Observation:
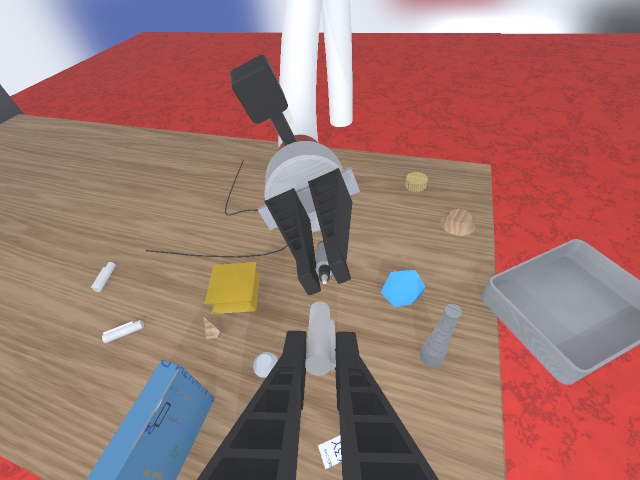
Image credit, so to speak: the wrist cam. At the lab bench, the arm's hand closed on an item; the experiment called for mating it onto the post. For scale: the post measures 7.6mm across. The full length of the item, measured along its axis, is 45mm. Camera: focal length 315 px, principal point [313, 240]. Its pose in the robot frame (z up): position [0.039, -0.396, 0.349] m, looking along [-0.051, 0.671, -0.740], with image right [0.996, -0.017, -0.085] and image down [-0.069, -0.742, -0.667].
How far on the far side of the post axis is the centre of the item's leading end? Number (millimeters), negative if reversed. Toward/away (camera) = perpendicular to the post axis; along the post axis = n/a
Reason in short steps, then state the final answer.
Leading end at [320, 309], post at [324, 282]
Gap along the axis ≈ 14.9 mm
Pushed straight on, it lands at [320, 297]
Its miss has a component of 15.1 px to the far side
Scale that way ≈ 1.54 px/mm
Offset = 15.1 / 1.54 = 9.8 mm
Final answer: 9.8
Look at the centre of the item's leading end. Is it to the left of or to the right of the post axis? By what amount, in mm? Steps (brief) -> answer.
Leading end at [320, 309], post at [324, 282]
Gap along the axis ≈ 14.9 mm
Pushed straight on, it lands at [320, 297]
Its miss has a component of 4.1 px left
Scale that way ≈ 1.68 px/mm
Offset = 4.1 / 1.68 = 2.4 mm
Final answer: left, 2.4 mm
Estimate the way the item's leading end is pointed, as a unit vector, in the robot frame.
[0.01, 0.86, -0.50]
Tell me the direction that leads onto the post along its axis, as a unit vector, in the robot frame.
[0.00, 0.85, -0.52]
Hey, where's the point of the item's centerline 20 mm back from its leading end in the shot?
[319, 330]
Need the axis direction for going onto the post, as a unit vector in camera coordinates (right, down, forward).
[0.03, -0.28, 0.96]
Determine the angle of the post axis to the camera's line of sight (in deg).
24°
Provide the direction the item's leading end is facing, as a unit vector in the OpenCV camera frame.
[0.04, -0.31, 0.95]
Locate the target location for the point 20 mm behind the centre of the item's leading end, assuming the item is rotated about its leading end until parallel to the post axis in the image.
[319, 329]
